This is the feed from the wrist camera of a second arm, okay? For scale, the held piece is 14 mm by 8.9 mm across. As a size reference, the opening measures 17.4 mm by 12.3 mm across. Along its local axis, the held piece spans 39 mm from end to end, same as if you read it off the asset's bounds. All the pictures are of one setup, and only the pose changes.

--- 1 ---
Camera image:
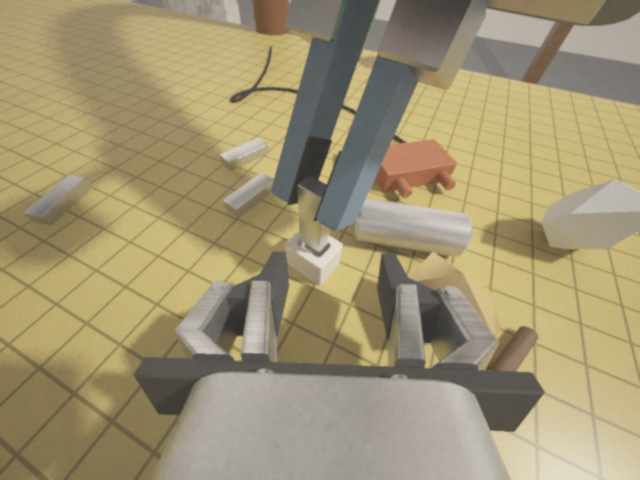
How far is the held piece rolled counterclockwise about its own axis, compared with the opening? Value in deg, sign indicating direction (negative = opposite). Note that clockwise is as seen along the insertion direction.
0

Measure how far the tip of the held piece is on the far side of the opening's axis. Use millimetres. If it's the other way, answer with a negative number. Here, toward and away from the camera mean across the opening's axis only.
0.0

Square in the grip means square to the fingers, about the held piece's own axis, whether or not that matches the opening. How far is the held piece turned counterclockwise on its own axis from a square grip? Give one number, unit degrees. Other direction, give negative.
0

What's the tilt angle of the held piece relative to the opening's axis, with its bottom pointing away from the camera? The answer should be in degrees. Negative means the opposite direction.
0

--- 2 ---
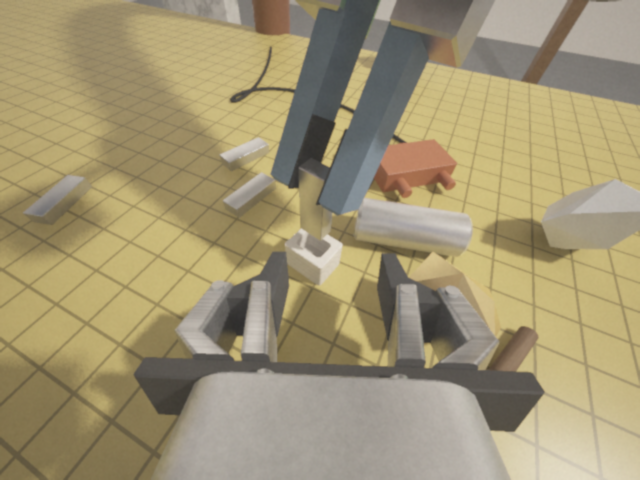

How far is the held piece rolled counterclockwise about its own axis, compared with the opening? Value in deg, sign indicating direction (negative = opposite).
0

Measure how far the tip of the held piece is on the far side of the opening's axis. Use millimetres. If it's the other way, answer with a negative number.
0.9

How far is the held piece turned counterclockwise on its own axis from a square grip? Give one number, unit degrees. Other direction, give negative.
0

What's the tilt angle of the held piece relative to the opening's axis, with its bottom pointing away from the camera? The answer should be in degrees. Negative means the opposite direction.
0

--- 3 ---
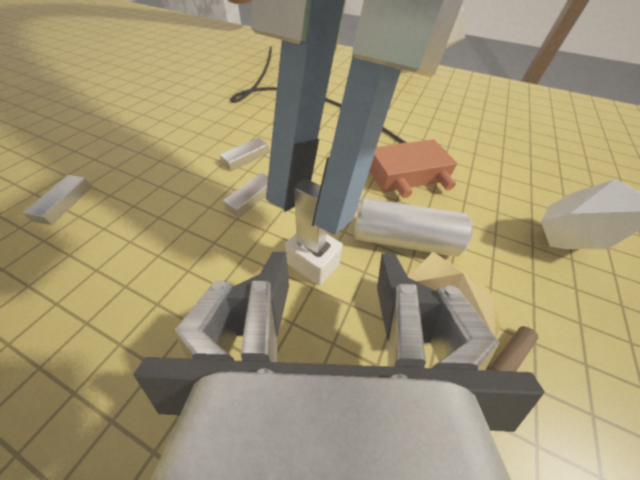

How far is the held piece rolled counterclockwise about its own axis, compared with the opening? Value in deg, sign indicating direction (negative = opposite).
5

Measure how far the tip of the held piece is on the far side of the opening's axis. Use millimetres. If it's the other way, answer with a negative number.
0.0

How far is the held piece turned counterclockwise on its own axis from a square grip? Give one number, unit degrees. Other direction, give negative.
0

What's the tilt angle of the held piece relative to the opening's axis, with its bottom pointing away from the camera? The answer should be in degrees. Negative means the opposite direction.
0
